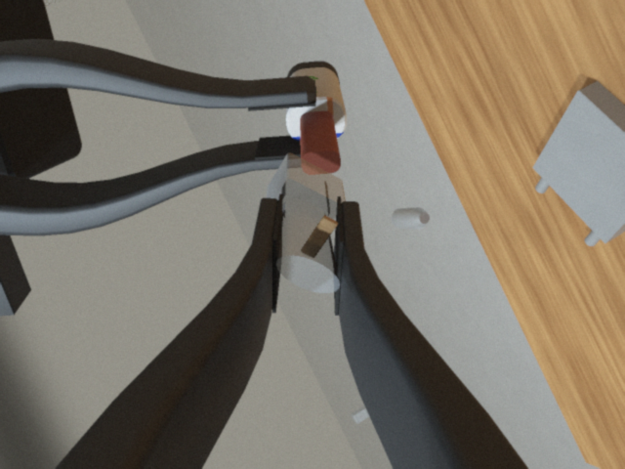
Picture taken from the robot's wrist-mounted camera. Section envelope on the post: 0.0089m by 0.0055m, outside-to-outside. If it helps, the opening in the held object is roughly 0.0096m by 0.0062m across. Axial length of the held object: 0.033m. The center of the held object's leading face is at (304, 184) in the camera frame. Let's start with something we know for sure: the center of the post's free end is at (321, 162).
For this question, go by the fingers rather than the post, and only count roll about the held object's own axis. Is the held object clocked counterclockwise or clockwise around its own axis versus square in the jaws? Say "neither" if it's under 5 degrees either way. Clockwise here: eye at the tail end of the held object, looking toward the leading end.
Clockwise

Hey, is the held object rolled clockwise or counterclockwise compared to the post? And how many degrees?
35 degrees clockwise

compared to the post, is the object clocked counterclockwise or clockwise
clockwise

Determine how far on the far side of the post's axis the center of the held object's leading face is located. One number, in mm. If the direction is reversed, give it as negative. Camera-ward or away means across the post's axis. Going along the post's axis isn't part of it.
+0.1

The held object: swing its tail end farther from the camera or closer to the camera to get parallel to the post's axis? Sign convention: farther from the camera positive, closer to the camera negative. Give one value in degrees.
0

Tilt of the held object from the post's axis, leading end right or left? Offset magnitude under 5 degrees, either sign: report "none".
none
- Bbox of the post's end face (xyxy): [301, 150, 340, 174]
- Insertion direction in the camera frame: [-0.03, -0.51, 0.86]
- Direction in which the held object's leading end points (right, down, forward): [-0.03, -0.51, 0.86]
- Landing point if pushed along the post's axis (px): (303, 164)
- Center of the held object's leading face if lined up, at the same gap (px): (323, 182)
